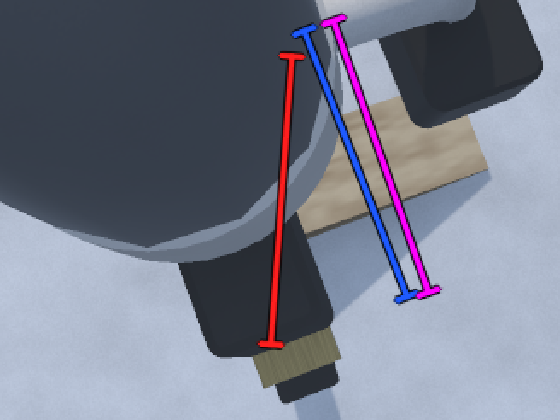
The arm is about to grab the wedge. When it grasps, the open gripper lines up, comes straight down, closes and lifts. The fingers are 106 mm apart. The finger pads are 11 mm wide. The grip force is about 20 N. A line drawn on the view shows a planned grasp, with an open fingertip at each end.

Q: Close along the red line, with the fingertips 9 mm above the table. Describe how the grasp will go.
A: It slips out as the fingers close.
